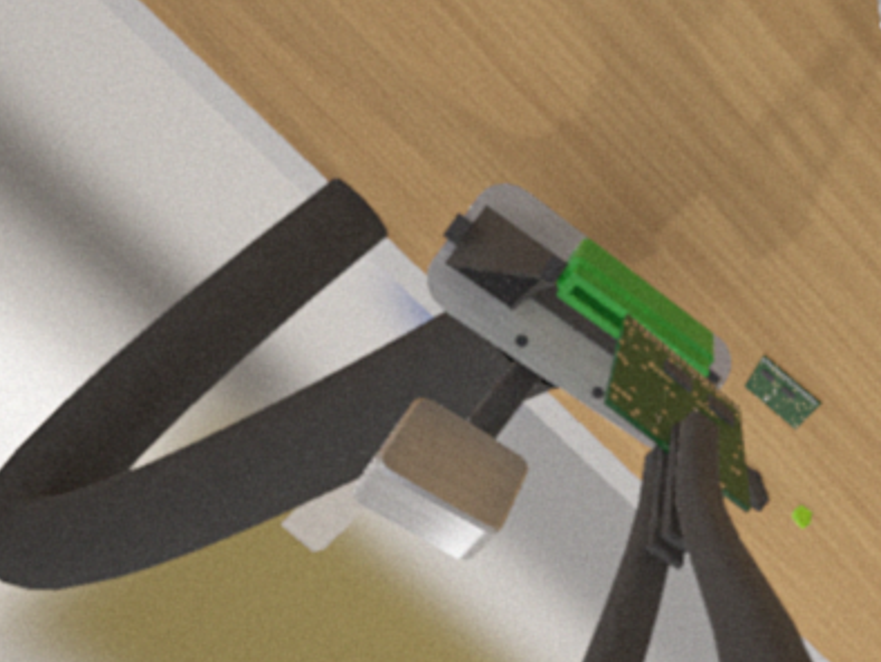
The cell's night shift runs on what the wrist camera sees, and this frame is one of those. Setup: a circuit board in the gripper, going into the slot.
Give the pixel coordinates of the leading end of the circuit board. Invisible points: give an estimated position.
(683, 363)
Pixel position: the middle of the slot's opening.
(635, 335)
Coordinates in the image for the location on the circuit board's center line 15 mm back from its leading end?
(682, 389)
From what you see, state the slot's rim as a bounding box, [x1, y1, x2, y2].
[569, 285, 697, 381]
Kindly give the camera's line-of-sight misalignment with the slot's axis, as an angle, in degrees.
24.8
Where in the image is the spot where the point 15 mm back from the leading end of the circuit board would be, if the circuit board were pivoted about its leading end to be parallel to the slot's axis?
(682, 391)
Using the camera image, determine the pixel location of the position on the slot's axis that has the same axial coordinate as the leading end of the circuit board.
(631, 355)
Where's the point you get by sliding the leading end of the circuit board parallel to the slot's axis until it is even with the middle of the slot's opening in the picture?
(685, 342)
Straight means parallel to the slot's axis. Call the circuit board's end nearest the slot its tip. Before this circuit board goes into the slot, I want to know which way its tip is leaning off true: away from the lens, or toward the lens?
Away from the lens
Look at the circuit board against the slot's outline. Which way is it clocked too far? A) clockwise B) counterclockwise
A
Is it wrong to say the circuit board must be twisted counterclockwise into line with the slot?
No
